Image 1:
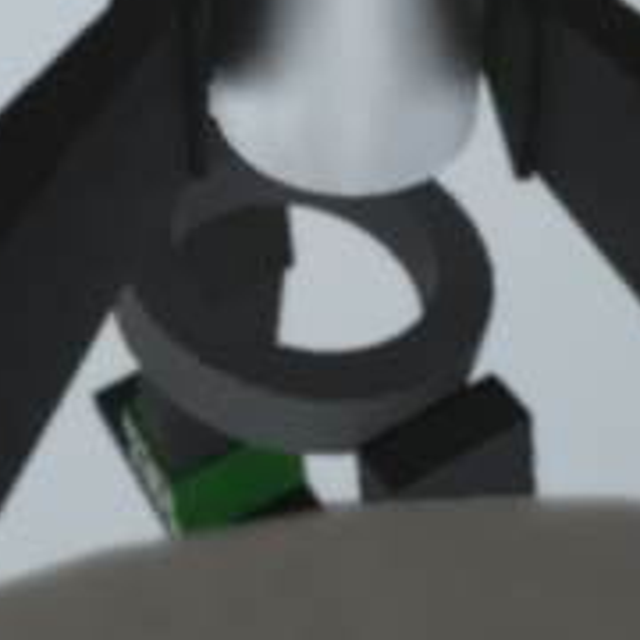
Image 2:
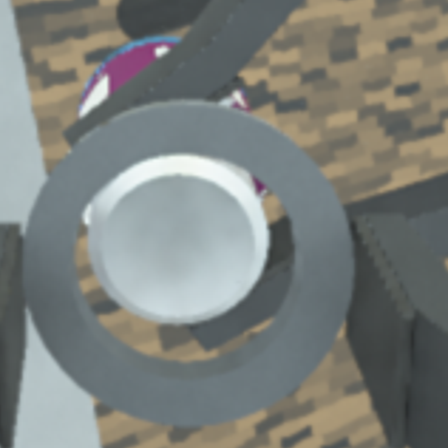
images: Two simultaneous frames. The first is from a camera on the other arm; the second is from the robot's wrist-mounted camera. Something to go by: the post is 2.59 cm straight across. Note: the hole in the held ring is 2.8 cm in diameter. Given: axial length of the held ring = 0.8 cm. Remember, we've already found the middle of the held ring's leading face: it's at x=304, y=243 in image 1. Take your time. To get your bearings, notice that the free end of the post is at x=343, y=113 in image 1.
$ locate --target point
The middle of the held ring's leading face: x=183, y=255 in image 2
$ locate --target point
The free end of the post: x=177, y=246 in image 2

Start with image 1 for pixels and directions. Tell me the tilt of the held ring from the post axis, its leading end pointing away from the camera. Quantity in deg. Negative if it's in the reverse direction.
4
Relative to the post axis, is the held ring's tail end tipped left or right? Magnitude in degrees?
left, 9 degrees
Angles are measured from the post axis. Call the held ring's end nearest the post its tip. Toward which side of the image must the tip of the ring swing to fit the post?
Left
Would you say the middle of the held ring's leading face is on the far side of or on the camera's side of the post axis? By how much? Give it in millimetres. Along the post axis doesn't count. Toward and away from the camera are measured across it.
camera's side, 3 mm
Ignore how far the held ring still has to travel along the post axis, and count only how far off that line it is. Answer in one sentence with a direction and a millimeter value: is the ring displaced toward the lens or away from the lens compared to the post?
It is displaced 3 mm toward the lens.
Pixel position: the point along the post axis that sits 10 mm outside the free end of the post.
x=342, y=183
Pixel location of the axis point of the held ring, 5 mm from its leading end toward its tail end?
x=296, y=276
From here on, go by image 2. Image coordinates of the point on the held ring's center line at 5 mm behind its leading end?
x=184, y=263
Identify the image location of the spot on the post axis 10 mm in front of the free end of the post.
x=180, y=272
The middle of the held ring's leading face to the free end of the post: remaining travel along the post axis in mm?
17 mm
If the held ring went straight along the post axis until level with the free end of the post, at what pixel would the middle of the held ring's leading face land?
x=178, y=214
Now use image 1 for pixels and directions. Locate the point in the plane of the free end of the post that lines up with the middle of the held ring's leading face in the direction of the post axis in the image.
x=303, y=131
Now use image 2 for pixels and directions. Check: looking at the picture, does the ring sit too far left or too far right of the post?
Too far right
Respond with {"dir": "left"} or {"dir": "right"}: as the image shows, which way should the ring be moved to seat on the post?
{"dir": "left"}
